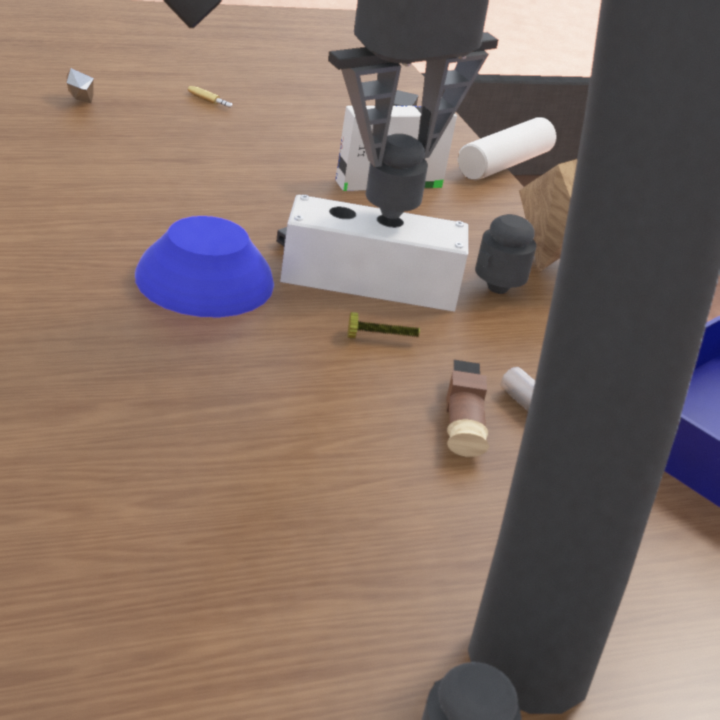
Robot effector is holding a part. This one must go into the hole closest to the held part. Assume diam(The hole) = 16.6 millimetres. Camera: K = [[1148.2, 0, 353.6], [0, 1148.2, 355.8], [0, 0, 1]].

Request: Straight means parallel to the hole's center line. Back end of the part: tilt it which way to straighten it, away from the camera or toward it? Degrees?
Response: Away from the camera, 4°

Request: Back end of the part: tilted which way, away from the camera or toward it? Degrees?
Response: Toward the camera, 4°

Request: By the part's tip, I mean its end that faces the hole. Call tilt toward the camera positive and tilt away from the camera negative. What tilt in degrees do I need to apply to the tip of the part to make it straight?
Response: +4°
